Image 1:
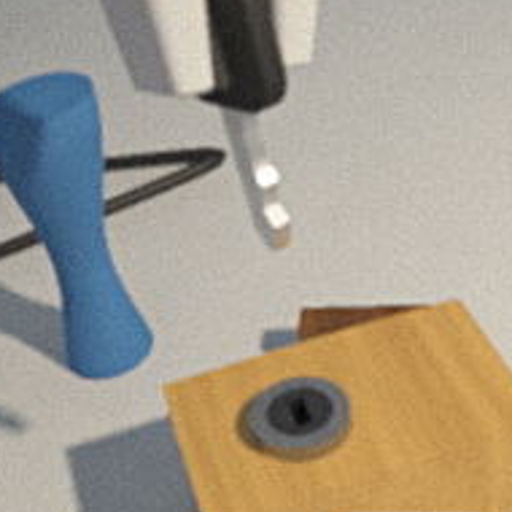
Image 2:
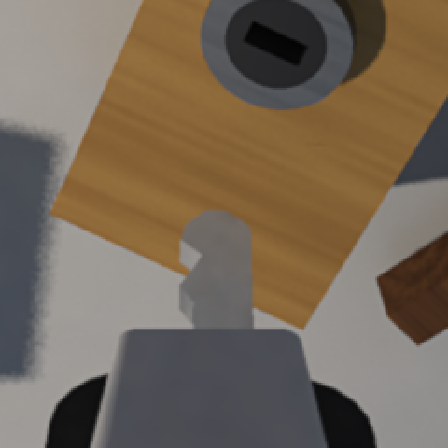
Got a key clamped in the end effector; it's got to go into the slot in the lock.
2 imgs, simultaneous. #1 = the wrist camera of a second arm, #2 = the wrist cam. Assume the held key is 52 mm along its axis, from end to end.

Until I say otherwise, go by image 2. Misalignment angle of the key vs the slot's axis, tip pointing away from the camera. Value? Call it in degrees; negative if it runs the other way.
4
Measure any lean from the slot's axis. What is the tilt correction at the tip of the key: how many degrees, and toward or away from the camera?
4° toward the camera
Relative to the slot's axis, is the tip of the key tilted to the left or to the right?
Left
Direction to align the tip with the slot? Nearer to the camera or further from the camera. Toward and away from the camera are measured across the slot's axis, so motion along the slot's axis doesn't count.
Nearer
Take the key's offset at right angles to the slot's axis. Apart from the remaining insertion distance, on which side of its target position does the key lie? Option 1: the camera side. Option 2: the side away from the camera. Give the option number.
2
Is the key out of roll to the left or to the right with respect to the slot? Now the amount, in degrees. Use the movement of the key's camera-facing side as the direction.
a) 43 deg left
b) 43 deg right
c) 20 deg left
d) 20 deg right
c
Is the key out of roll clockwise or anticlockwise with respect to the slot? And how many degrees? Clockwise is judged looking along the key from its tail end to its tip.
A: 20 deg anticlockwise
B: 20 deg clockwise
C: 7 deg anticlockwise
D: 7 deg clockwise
A
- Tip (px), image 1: (278, 247)
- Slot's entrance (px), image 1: (299, 411)
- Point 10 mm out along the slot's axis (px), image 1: (293, 373)
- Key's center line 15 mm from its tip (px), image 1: (255, 166)
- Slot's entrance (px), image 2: (275, 43)
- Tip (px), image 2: (215, 221)
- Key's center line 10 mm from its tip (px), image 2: (214, 279)
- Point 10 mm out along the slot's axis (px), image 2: (263, 81)
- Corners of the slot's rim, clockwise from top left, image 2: (253, 20), (308, 46), (298, 66), (242, 41)
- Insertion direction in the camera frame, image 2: [0.20, -0.49, 0.85]
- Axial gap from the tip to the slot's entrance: 39 mm
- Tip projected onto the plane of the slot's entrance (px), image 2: (273, 48)
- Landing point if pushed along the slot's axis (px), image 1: (303, 410)
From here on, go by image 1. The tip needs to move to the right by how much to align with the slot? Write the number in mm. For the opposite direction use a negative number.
-1
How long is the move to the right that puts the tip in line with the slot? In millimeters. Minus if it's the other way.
-1
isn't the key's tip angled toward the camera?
yes
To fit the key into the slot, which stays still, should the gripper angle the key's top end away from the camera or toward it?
Angle the top end 8 degrees toward the camera.
